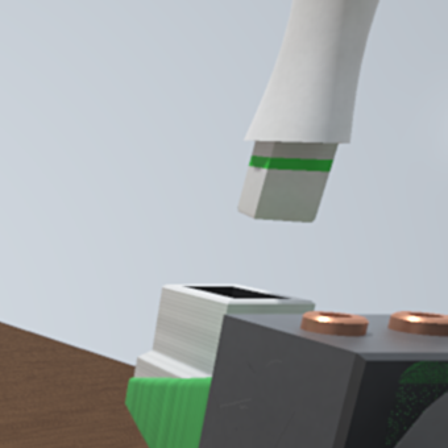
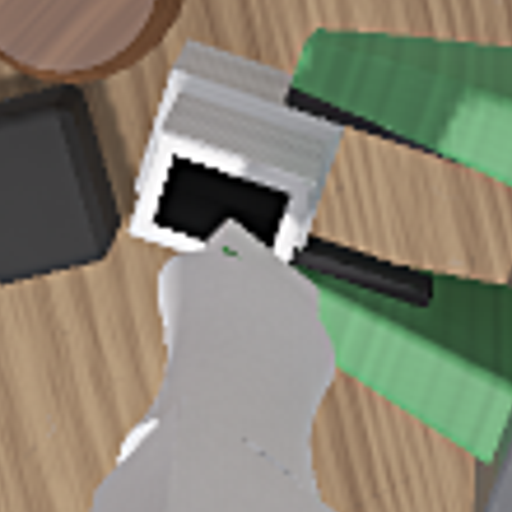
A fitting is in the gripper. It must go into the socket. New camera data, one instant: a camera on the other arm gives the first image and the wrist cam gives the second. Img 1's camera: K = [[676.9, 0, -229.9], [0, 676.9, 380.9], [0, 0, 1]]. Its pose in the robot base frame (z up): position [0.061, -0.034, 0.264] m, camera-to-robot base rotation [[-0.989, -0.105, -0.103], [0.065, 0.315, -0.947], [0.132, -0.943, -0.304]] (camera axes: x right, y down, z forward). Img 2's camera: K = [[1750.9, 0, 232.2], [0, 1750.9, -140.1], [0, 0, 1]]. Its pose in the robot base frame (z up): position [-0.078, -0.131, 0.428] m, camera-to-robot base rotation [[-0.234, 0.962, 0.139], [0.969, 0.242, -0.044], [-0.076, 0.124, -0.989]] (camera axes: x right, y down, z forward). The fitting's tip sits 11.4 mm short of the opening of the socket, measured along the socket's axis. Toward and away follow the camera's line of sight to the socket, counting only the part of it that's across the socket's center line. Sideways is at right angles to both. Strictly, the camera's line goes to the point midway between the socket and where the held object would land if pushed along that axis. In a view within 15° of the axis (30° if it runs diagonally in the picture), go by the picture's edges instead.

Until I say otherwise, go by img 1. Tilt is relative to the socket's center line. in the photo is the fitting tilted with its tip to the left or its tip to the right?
left

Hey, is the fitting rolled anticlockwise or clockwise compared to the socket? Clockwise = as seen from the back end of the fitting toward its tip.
Clockwise

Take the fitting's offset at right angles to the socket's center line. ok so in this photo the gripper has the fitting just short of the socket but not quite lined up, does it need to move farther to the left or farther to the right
farther to the left

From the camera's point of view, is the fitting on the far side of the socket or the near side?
The near side

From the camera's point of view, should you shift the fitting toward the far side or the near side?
The far side
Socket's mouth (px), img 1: [233, 292]
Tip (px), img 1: [272, 216]
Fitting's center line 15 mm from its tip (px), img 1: [305, 102]
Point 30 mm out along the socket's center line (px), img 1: [273, 79]
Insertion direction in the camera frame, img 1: [0.00, 0.96, 0.28]
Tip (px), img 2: [251, 275]
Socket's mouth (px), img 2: [220, 209]
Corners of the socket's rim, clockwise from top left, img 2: [173, 153], [291, 194], [267, 264], [150, 224]
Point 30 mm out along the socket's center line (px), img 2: [168, 358]
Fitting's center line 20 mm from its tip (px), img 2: [240, 384]
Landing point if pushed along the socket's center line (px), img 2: [266, 223]
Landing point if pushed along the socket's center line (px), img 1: [256, 297]

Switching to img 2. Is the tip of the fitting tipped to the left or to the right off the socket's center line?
Left

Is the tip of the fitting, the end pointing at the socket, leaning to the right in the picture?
No
